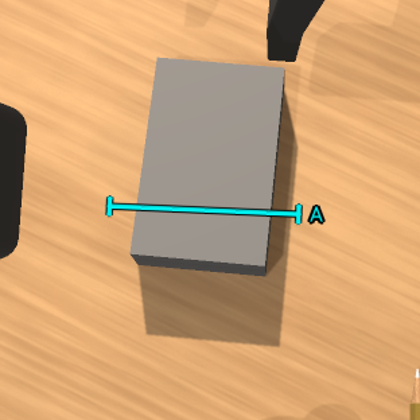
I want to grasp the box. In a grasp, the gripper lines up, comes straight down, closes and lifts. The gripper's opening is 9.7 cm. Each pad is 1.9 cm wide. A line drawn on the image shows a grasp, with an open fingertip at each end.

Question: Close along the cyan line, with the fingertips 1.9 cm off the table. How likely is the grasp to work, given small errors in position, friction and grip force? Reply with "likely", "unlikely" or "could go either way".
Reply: likely
